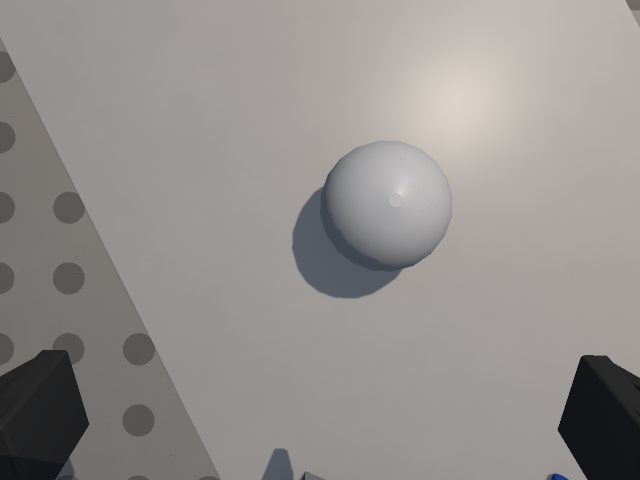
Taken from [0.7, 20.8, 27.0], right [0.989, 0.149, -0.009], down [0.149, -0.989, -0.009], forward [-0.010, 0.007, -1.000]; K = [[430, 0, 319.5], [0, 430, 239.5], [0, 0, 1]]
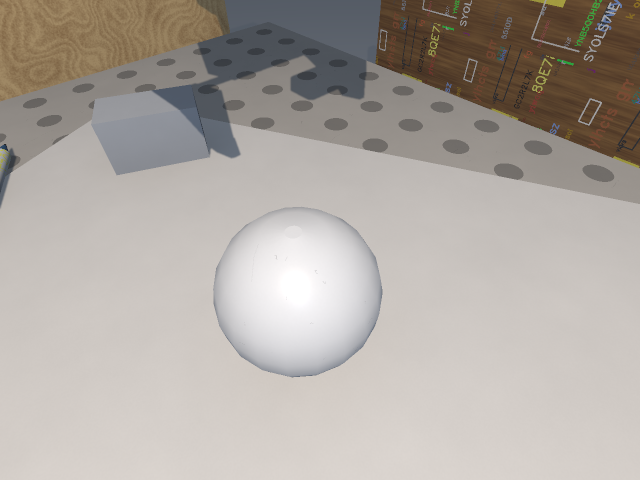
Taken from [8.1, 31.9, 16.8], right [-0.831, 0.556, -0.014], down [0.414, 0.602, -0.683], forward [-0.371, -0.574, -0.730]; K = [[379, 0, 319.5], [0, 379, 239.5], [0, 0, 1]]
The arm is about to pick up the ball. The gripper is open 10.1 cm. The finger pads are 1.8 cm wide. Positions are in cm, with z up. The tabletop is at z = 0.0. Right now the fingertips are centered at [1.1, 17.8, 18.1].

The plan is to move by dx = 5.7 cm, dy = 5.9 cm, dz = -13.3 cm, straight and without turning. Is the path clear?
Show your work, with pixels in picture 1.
Path of the gripper's tip: [322, 391] to [450, 206]
Height above the table: 18.1 cm to 4.8 cm
After 14.3 cm, a finger hits the ball at [340, 226].
Answer: No.

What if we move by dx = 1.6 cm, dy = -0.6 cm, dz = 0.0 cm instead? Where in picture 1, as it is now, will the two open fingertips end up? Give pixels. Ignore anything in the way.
[150, 430] and [638, 435]

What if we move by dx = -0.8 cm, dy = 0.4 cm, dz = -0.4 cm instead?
[56, 357] and [521, 362]

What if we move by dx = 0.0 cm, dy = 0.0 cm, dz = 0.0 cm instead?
[79, 390] and [566, 396]

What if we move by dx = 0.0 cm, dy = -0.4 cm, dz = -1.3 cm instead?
[108, 385] and [533, 389]

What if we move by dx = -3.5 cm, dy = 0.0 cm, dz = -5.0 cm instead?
[63, 320] and [372, 323]

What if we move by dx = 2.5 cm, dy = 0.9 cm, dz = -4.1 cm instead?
[241, 327] and [577, 330]
